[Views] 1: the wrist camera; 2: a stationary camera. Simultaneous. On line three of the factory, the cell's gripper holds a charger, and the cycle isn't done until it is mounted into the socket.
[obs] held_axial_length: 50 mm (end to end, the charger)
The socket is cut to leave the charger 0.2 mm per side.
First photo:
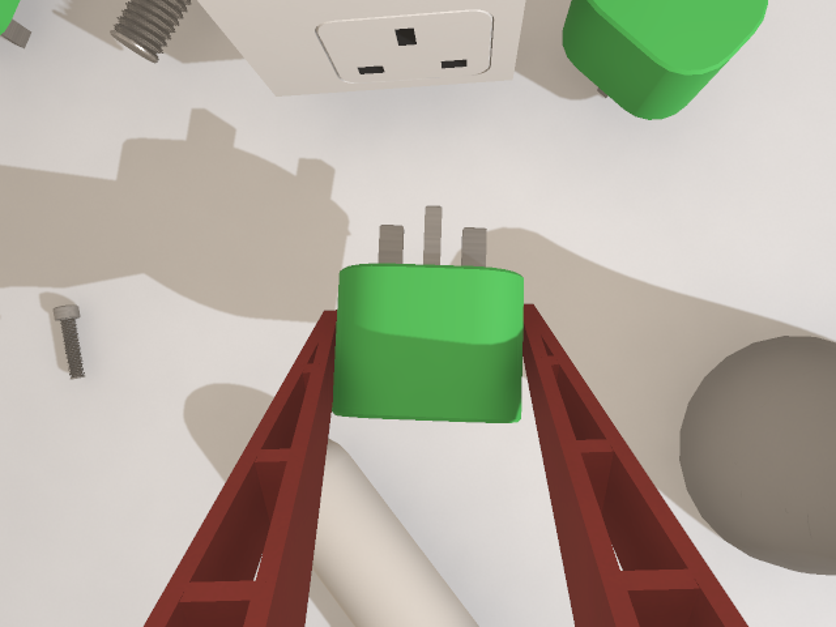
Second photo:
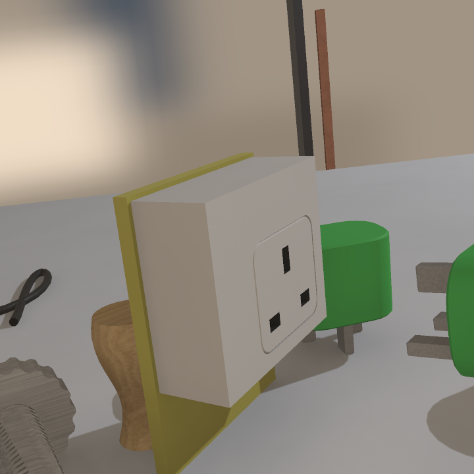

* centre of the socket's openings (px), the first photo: [409, 51]
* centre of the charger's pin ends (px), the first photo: [433, 218]
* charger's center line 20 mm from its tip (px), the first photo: [430, 296]
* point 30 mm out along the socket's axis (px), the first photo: [413, 170]
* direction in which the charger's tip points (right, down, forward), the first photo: [0.04, -0.99, 0.12]
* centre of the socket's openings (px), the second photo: [288, 281]
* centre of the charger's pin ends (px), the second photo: [420, 301]
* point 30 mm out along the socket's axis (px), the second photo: [378, 290]
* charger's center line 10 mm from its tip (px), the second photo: [454, 303]
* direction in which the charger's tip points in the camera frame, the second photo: [-0.80, 0.02, 0.59]
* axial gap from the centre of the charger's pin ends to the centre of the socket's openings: 41.3 mm
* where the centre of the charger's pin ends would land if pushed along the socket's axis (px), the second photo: [295, 289]
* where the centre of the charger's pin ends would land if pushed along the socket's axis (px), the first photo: [427, 57]

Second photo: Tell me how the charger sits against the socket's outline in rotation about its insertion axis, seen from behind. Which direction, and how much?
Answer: Clockwise, 4 degrees

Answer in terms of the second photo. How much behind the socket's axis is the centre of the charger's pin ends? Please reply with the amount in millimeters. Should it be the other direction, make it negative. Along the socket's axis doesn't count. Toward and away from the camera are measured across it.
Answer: +5.5

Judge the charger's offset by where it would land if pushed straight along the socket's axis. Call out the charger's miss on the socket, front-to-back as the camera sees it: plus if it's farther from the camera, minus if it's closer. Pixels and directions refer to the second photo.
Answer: +5.5 mm

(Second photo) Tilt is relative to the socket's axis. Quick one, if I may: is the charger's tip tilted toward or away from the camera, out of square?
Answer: Away

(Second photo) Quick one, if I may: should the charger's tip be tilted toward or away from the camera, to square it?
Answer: Toward

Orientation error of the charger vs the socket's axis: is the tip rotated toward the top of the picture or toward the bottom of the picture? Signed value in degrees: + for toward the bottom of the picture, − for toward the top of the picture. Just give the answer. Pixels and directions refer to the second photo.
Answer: +3

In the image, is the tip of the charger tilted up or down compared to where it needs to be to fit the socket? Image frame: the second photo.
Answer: down

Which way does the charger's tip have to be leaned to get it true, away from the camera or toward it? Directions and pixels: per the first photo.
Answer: Toward

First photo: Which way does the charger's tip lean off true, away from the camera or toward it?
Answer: Away

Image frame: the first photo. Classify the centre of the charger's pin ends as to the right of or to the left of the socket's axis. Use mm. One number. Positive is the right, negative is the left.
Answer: +4.5

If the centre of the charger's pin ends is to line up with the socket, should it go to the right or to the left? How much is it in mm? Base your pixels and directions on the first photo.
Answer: 4.5 mm left
